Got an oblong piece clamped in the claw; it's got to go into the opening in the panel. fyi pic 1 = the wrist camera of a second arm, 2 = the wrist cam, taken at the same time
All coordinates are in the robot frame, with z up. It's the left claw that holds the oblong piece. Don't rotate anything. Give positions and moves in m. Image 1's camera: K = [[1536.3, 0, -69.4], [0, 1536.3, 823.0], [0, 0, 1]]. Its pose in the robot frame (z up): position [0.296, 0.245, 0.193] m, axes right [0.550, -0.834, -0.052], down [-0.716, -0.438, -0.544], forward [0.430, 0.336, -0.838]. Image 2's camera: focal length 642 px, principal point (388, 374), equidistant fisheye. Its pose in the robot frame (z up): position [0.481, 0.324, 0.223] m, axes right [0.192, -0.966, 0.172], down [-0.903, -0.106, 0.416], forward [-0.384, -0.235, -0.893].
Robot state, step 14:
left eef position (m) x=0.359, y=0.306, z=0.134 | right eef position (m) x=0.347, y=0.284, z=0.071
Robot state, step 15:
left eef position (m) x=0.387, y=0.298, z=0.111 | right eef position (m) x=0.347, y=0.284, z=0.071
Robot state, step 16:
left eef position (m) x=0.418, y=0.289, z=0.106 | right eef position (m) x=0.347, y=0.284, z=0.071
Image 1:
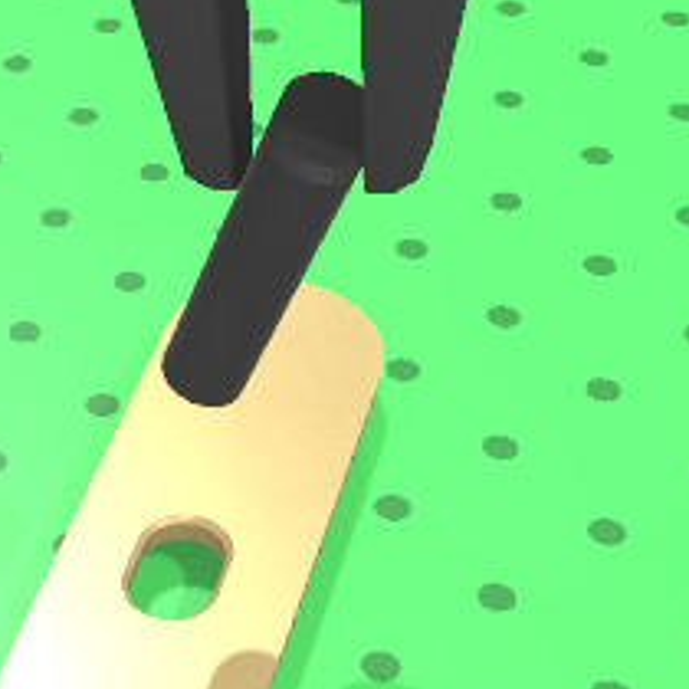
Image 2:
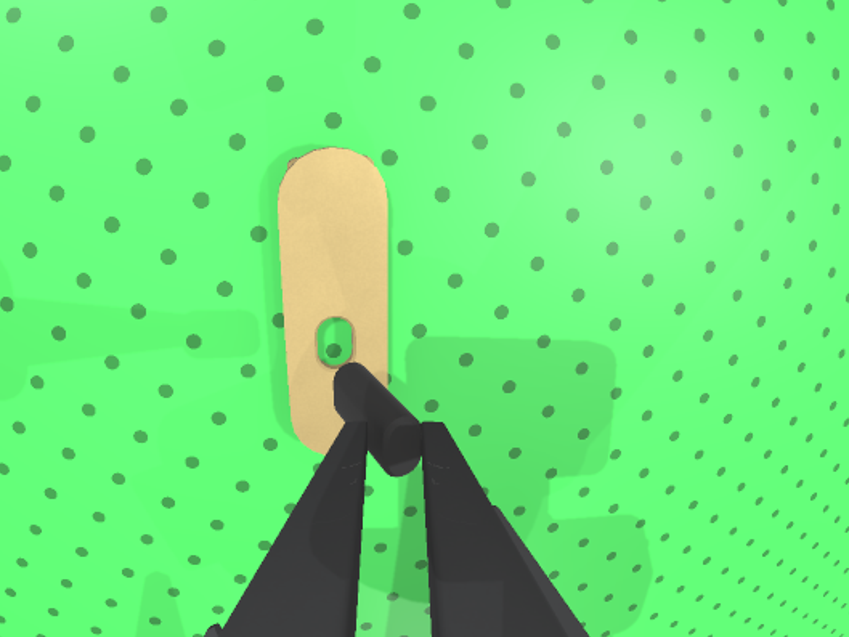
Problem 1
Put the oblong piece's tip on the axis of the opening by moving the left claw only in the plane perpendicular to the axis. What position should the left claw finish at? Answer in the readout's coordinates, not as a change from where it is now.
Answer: x=0.417, y=0.289, z=0.106
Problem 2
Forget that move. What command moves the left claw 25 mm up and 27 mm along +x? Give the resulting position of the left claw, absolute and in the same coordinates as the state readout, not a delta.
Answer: x=0.445, y=0.289, z=0.131
